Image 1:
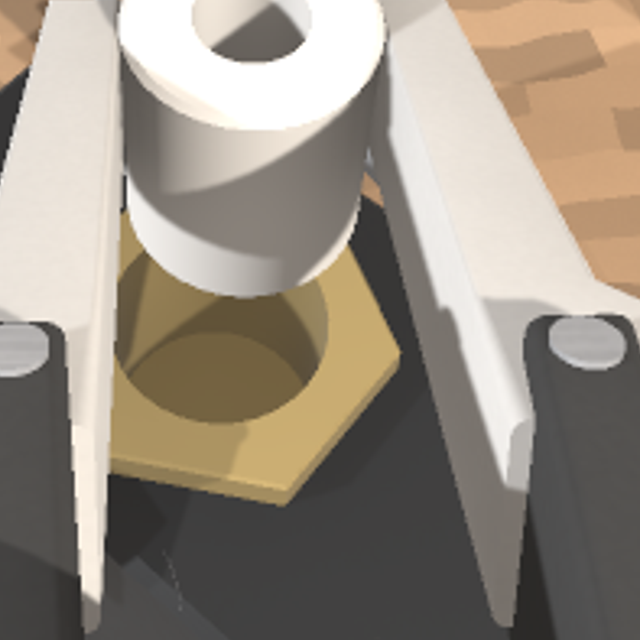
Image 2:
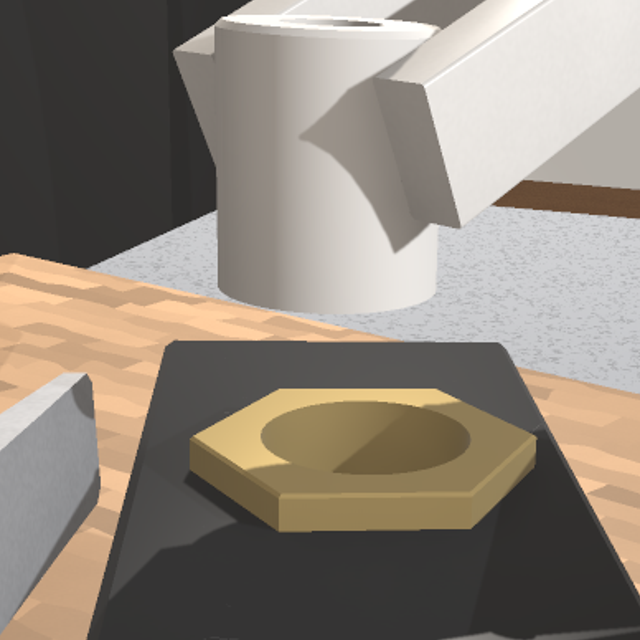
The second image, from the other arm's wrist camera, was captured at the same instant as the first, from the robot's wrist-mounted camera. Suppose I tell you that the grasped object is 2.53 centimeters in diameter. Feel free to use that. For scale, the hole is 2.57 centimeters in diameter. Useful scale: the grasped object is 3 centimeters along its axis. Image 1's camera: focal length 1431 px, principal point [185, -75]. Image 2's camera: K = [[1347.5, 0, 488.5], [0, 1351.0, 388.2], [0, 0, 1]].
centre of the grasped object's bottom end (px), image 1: [242, 193]
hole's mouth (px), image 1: [218, 318]
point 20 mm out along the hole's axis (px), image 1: [221, 224]
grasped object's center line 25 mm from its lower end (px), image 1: [249, 47]
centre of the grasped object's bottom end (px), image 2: [328, 285]
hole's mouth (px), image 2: [366, 435]
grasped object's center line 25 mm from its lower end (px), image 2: [330, 65]
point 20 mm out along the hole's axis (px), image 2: [370, 275]
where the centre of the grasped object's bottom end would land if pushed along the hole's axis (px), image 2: [326, 438]
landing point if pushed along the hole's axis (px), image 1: [238, 284]
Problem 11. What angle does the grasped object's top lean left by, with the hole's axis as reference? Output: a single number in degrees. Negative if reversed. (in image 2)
0
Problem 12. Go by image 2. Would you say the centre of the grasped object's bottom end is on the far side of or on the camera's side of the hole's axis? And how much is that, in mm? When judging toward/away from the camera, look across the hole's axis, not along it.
camera's side, 1 mm
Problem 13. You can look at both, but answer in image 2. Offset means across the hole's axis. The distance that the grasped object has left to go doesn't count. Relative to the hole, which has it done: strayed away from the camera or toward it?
toward
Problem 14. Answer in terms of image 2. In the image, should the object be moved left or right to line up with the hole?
Right
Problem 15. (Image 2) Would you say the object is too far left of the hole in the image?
Yes
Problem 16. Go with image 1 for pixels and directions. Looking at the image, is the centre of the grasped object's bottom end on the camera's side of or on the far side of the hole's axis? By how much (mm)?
far side, 5 mm
